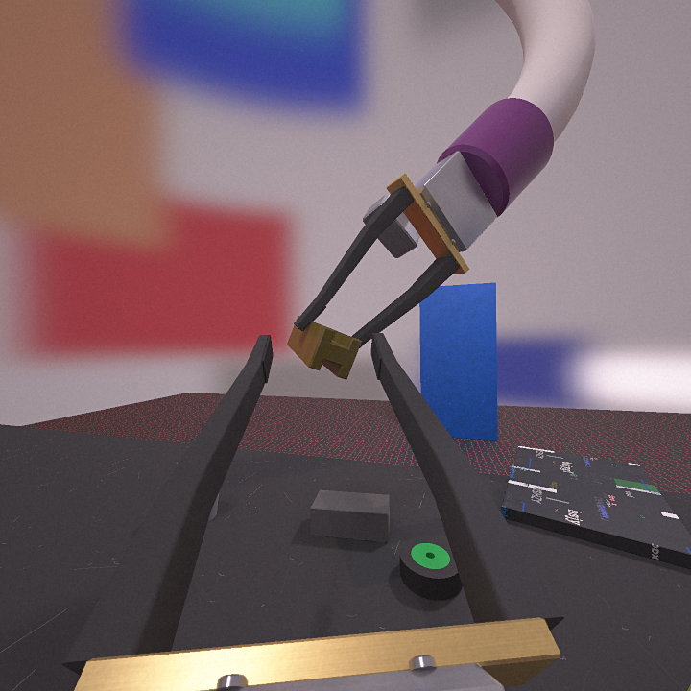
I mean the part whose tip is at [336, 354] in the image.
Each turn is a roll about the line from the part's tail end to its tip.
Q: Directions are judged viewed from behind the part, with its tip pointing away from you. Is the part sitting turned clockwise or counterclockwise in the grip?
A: clockwise
